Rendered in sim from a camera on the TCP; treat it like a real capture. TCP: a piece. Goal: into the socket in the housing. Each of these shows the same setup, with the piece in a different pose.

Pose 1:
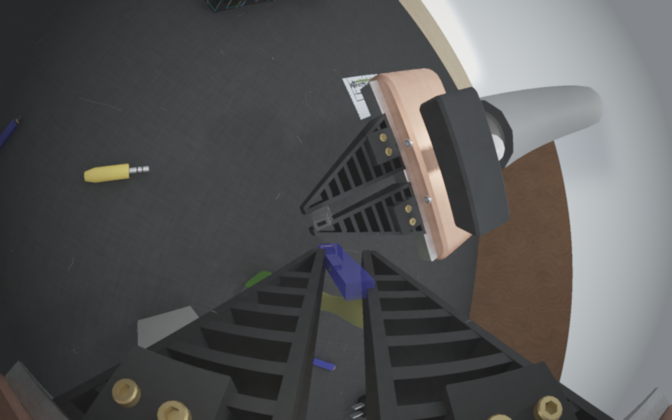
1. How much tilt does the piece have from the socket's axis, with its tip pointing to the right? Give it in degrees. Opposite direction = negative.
-10

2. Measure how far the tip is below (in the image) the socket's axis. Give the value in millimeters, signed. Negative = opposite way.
2

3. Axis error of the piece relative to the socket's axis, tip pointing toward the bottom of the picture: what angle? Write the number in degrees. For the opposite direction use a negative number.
3

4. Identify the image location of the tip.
(323, 244)

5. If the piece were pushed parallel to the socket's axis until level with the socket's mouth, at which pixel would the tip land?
(322, 228)

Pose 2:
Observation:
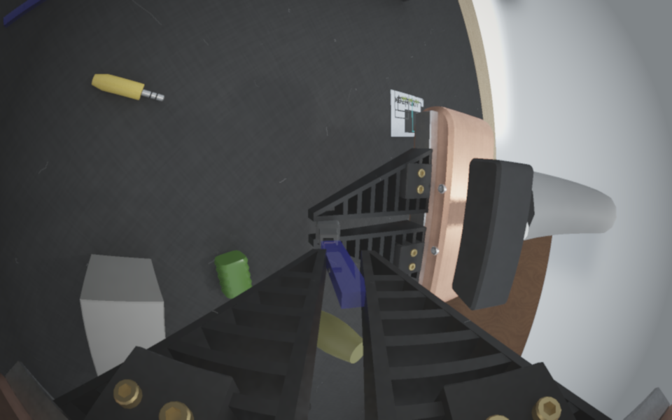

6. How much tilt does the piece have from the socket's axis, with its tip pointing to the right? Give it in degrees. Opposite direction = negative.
-7

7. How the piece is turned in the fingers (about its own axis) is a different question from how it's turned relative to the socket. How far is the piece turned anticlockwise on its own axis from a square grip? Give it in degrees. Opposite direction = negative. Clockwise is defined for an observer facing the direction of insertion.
0

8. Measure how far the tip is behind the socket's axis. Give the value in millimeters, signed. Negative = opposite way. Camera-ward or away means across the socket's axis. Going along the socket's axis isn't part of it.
-3

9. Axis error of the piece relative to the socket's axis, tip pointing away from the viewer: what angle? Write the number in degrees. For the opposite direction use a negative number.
-1

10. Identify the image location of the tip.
(327, 239)

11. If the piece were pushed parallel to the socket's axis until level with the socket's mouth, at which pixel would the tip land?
(326, 232)
